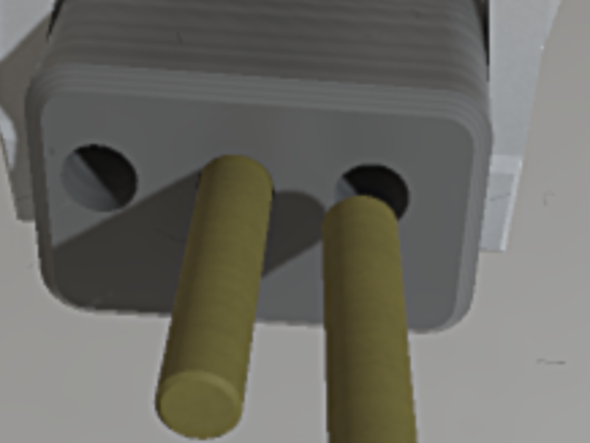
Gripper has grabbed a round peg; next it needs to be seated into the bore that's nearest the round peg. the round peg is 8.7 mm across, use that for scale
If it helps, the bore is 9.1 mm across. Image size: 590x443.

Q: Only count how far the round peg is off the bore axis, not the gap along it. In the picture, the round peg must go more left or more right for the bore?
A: More right

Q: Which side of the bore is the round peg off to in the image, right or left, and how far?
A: Left, 1.2 mm

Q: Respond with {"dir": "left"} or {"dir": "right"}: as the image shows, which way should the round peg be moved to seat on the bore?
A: {"dir": "right"}

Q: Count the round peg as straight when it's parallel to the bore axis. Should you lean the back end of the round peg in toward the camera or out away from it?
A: toward

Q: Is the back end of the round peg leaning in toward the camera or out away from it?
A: away

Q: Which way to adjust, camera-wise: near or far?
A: Far.

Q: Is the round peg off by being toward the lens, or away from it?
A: Toward the lens, 1.8 mm.

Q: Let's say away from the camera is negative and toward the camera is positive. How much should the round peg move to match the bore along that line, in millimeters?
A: -1.8 mm

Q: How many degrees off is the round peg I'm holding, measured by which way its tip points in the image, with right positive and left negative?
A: -3.5°

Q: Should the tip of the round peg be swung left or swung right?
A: It should be swung right.

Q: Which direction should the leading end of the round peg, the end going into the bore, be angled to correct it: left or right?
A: right
